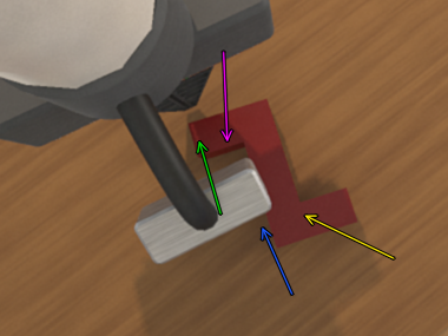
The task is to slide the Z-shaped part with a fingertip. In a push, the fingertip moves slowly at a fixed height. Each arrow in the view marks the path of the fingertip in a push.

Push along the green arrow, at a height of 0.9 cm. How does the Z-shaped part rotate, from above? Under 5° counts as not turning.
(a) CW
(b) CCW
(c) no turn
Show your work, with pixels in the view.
The push goes from [220, 213] to [199, 142].
In the view, it goes mostly up.
The center of mass is at [272, 173].
The push's line passes left of the center of mass.
Pushing up, left of the center of mass, turns it clockwise.
Answer: a
